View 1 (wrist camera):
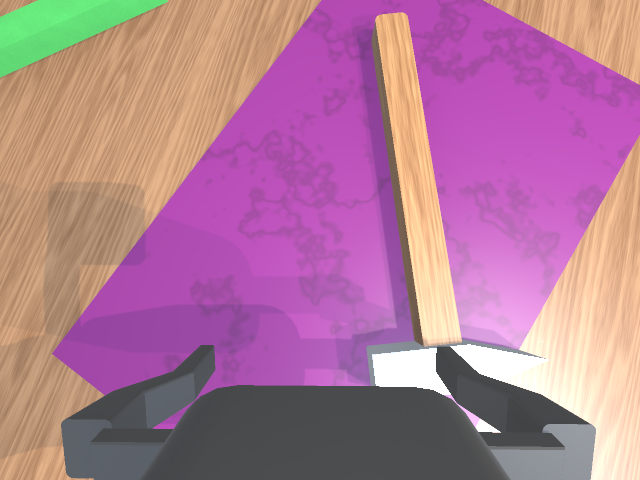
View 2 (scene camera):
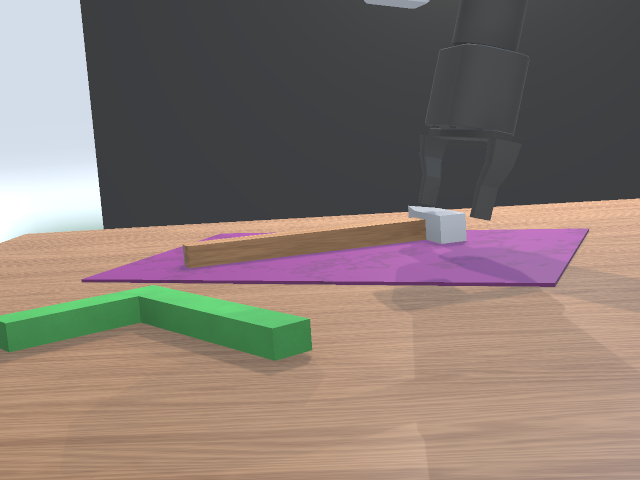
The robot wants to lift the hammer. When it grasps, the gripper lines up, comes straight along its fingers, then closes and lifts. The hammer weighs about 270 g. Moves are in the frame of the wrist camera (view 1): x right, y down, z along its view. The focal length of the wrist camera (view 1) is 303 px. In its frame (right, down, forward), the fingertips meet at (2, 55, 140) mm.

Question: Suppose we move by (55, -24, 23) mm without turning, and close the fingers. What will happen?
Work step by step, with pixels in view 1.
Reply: Open fingertips: (330, 297) and (521, 298)
Their height above the table: 7 mm
Way in: clear.
The fingers overlap it by 11 mm from their tips.
Width at the pads: 20 mm
Once gripped, the pads press on it about 5° from head-on.
Weight: about 270 g
Center of mass: (433, 337)
The pads can hold that.
Answer: It's held firmly, and lifts cleanly.

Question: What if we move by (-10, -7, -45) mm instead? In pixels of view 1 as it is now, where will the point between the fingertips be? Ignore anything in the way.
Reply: (294, 393)

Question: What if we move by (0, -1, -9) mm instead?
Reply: (325, 365)

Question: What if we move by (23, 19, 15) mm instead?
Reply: (369, 383)

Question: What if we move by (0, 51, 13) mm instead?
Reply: (324, 450)

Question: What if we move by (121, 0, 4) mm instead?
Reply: (578, 355)
